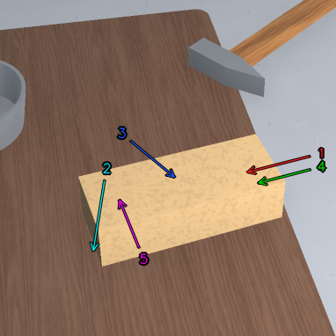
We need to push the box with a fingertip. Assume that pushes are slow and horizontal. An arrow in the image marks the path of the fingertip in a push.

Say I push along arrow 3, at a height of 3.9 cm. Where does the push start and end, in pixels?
From [130, 141] to [174, 176]

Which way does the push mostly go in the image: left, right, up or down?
right

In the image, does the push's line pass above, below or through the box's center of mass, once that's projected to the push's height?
Through it

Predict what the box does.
It slides along with almost no turn.
